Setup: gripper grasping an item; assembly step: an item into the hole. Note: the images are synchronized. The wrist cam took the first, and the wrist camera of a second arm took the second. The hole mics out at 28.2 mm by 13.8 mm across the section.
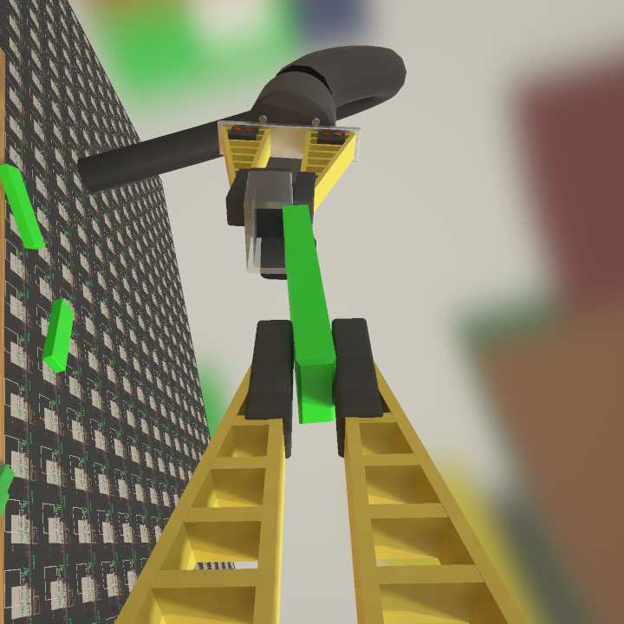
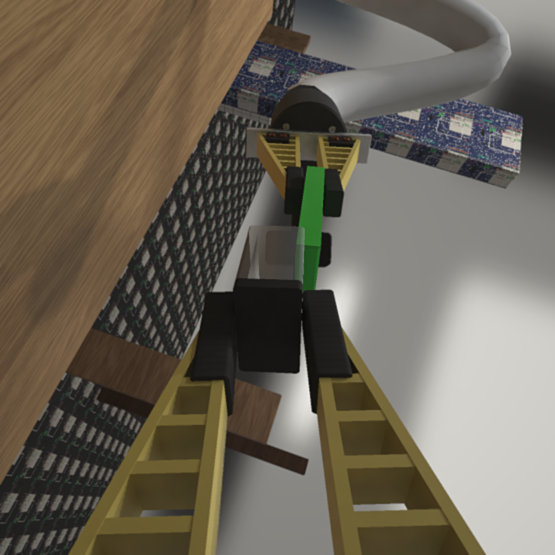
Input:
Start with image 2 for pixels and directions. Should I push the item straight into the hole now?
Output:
No. Swing the item's tail end 2° to the left, pivoting on its leading end. Roll it 3° clockwise, as seen from its tail end. Shift the item 11.6 mm to the left and 9.2 mm toward the viewer. Then slide it straight in.

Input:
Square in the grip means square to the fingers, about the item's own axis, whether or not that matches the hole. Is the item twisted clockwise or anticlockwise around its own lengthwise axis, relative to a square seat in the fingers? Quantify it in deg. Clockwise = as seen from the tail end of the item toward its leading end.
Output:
0°
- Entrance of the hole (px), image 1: [268, 239]
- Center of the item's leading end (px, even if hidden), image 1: [296, 232]
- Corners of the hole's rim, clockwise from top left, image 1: [251, 208], [285, 208], [284, 267], [253, 267]
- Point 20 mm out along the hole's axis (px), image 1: [267, 263]
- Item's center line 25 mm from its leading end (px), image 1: [300, 267]
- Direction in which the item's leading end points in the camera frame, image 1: [-0.08, -0.62, 0.78]
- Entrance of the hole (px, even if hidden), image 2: [276, 266]
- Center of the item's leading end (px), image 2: [305, 271]
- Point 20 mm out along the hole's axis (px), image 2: [280, 240]
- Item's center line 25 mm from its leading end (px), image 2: [308, 240]
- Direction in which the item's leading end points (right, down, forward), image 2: [-0.11, 0.58, -0.80]
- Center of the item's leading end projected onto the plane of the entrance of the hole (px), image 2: [305, 288]
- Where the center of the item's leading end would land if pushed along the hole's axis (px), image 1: [295, 218]
